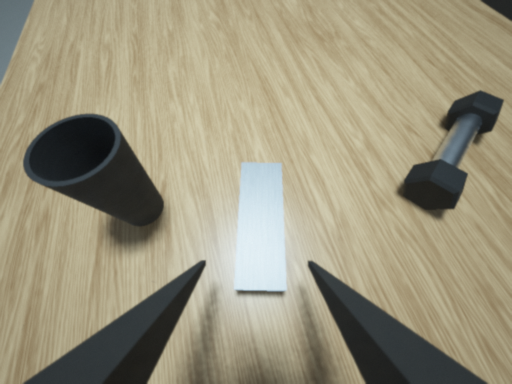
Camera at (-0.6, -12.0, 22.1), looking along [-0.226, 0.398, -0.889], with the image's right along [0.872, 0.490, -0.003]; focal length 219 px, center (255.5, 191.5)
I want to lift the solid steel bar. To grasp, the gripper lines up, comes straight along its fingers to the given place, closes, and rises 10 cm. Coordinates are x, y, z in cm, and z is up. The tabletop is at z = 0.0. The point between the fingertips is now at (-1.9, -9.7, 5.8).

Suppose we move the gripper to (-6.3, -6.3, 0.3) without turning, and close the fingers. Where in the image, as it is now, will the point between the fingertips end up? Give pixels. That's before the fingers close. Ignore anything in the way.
(235, 221)

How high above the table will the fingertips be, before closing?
0.3 cm

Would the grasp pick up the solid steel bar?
No

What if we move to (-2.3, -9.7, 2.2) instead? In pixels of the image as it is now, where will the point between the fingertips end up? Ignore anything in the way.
(252, 267)

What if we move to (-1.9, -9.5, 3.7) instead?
(257, 265)

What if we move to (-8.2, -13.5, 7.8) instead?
(139, 262)

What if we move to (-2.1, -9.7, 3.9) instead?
(254, 265)
